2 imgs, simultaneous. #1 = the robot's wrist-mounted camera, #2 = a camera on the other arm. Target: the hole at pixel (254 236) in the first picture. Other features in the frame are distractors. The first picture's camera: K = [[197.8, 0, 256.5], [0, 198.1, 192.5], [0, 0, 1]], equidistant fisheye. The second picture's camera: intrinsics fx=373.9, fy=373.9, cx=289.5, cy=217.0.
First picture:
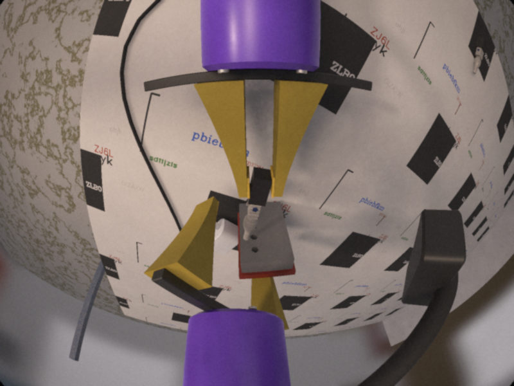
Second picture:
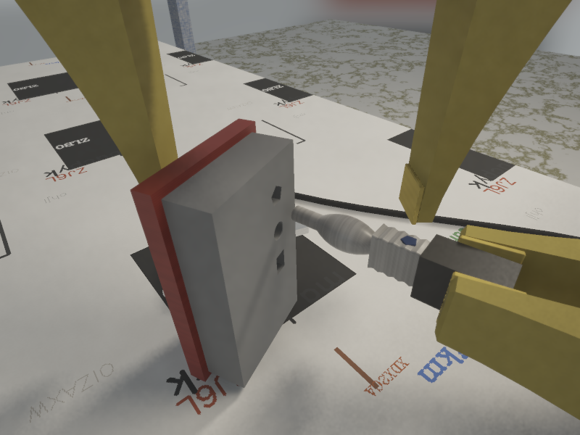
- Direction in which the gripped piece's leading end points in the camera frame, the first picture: [-0.20, 0.79, 0.58]
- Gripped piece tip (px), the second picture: [295, 212]
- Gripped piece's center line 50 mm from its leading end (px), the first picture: [258, 192]
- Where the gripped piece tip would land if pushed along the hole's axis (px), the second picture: [287, 210]
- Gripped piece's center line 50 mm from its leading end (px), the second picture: [445, 274]
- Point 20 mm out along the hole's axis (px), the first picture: [253, 220]
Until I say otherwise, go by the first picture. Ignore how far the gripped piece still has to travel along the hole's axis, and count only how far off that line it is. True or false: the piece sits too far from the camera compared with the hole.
False
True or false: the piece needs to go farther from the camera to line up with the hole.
True
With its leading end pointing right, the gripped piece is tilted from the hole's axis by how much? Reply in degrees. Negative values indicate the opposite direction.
-12
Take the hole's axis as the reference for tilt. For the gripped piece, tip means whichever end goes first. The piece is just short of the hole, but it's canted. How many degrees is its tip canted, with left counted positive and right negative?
+12°
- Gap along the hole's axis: 3.1 mm
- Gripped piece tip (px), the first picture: [246, 238]
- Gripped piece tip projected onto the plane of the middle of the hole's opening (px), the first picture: [246, 240]
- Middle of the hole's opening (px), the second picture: [278, 230]
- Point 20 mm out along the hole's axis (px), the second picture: [335, 246]
